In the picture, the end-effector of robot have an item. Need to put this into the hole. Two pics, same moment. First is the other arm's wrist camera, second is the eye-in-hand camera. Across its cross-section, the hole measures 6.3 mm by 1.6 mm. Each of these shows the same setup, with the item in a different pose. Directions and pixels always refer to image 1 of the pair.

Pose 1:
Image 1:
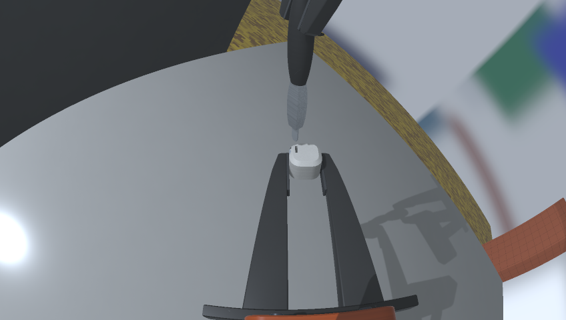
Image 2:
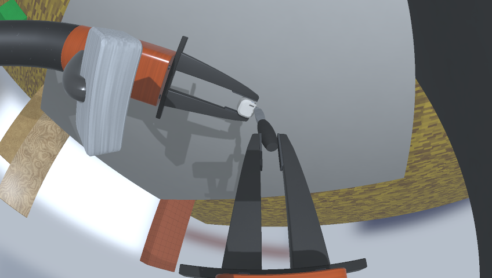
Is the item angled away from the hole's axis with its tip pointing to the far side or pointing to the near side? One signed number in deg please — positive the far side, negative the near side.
0
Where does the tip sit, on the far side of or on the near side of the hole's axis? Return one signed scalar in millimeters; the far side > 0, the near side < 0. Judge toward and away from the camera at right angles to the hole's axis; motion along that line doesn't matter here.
+4.5
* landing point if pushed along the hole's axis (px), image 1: (294, 144)
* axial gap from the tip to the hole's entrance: 3.4 mm

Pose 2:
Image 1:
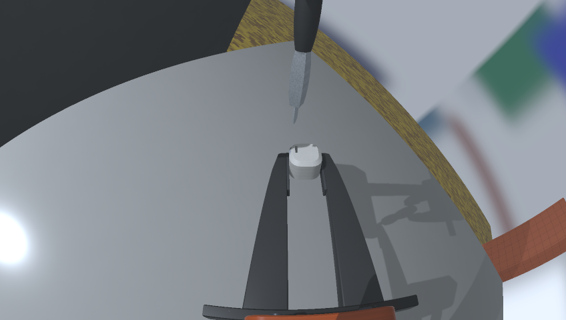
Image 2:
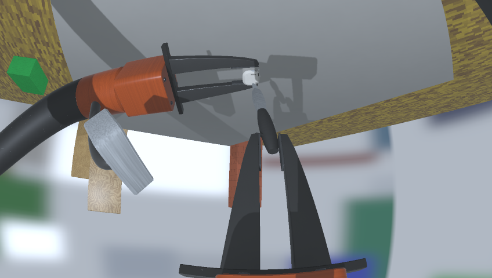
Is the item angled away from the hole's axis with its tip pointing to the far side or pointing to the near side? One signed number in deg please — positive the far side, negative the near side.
-6
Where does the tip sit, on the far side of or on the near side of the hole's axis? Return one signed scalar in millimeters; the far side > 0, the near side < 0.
-1.9
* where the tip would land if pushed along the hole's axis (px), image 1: (293, 151)
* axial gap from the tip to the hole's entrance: 23.4 mm

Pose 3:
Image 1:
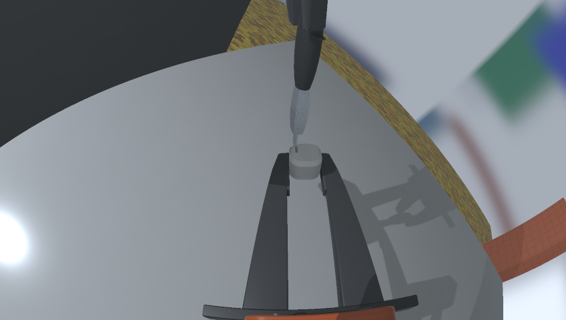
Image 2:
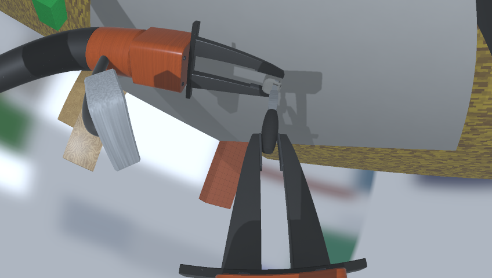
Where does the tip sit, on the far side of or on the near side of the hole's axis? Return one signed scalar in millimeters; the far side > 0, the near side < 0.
-1.5
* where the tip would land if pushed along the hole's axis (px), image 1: (293, 150)
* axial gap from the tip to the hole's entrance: 4.4 mm

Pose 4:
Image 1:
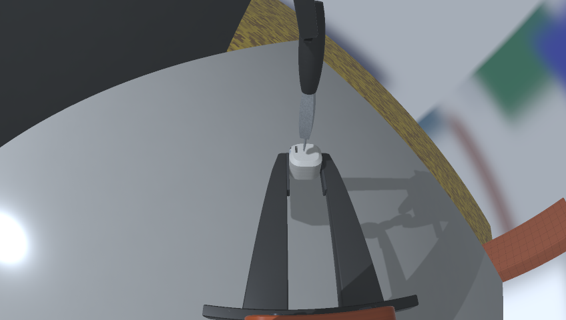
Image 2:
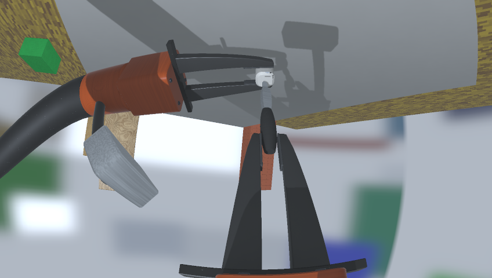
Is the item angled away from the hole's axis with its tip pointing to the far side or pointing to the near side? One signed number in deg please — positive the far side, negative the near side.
-1
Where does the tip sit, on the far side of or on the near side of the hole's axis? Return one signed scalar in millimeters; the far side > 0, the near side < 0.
-2.9
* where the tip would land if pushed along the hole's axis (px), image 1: (304, 152)
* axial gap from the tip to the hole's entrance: 2.8 mm

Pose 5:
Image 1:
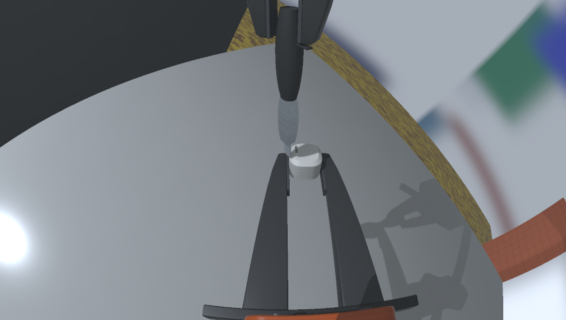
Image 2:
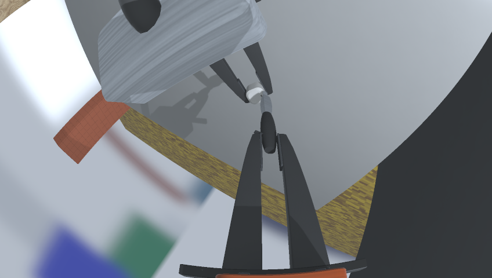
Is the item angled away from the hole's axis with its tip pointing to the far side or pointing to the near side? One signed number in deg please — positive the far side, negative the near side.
0
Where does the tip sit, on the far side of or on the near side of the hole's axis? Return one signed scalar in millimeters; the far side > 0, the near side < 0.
-5.9
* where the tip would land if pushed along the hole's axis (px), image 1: (287, 155)
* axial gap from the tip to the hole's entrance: 0.1 mm
